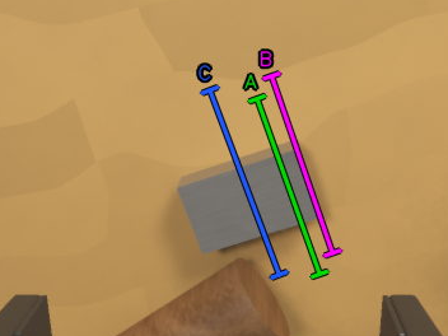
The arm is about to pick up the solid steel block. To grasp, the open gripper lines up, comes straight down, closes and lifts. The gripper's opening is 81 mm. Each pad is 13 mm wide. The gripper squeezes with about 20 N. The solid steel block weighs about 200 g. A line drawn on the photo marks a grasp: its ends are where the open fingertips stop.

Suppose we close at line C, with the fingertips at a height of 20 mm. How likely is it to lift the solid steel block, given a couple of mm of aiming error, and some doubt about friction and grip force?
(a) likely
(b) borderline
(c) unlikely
c
